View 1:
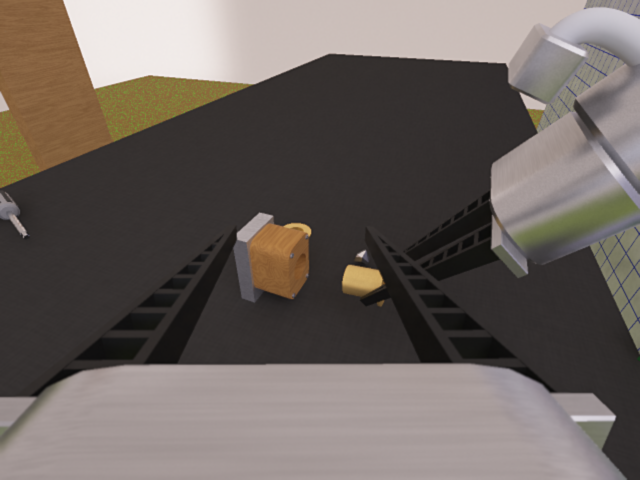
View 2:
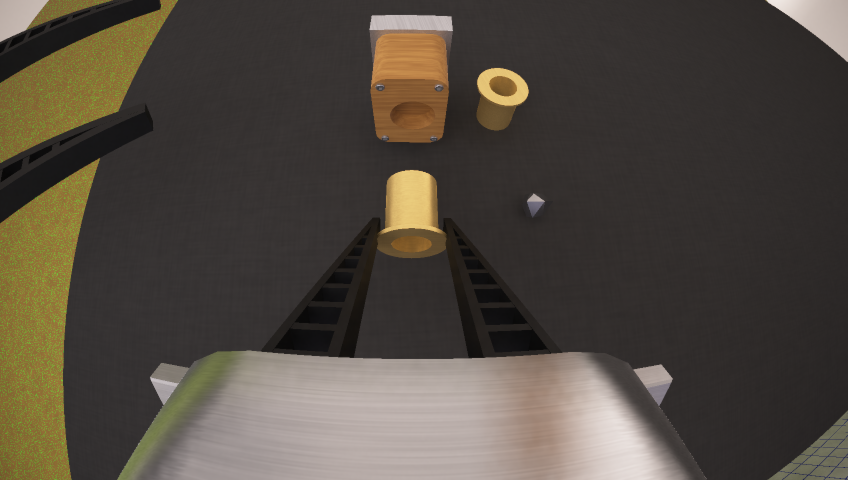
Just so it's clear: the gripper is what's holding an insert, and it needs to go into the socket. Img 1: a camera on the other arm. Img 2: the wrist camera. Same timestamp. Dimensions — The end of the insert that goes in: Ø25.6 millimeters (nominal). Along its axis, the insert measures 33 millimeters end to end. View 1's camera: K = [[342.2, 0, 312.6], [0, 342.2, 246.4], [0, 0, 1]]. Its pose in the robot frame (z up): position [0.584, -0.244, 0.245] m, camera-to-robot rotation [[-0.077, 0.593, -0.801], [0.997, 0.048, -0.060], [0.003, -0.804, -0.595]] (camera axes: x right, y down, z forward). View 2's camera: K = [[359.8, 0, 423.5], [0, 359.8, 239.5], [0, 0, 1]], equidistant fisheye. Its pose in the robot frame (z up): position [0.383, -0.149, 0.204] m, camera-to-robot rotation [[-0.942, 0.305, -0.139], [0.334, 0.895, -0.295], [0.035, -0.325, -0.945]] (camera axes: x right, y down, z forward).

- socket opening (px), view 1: (300, 266)
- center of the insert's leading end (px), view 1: (347, 279)
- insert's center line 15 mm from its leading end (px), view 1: (363, 282)
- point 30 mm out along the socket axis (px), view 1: (330, 275)
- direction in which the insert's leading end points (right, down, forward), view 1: [-0.91, -0.16, 0.37]
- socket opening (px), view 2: (412, 116)
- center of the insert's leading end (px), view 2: (411, 184)
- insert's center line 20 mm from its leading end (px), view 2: (411, 219)
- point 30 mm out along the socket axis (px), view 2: (412, 159)
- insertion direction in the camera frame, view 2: [0.00, -0.95, 0.32]
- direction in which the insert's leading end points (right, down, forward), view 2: [-0.02, -0.91, 0.42]
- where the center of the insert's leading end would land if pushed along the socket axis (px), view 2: (412, 114)
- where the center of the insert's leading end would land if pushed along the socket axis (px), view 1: (300, 265)

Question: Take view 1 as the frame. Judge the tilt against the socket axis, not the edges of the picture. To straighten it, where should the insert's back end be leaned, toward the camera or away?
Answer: It should be leaned away from the camera.

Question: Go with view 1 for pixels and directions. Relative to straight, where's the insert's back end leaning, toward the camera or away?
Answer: It's leaning toward the camera.

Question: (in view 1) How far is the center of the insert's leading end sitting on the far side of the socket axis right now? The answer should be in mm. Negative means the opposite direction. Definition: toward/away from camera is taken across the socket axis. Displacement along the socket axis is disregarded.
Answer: -0.9

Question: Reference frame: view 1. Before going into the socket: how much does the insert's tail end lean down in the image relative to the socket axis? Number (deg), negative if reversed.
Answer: -4

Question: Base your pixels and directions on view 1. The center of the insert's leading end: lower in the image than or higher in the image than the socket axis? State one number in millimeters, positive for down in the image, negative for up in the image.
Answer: -1.0
